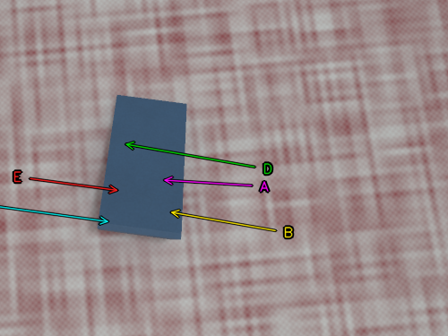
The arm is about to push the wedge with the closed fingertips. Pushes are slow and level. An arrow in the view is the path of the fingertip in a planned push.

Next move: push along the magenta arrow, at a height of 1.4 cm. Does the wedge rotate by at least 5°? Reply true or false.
false
